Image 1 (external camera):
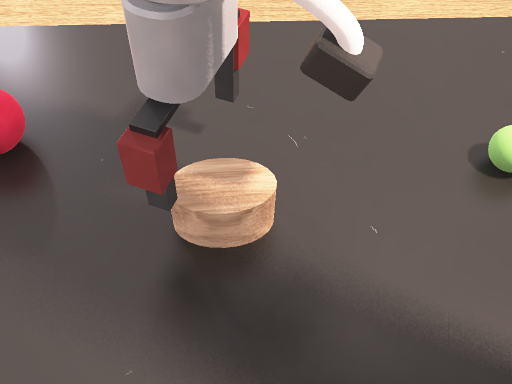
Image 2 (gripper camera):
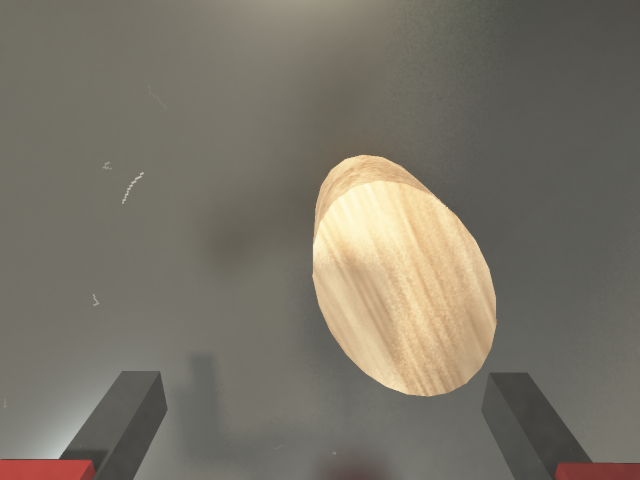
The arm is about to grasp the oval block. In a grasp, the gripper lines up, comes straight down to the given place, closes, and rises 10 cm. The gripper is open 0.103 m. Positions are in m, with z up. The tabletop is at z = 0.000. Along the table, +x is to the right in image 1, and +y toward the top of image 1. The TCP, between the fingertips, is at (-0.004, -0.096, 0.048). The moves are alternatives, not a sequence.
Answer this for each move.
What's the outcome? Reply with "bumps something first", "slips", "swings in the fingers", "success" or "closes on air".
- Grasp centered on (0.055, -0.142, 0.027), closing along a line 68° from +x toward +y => slips
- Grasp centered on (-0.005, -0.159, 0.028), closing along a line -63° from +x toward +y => slips
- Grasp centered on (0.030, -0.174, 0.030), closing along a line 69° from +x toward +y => bumps something first
